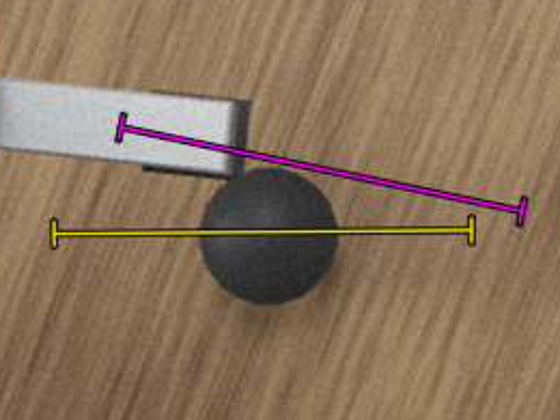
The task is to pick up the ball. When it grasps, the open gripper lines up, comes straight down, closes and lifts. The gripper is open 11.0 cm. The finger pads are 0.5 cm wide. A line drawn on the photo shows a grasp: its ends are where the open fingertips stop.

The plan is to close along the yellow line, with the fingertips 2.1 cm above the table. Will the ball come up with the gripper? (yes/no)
yes
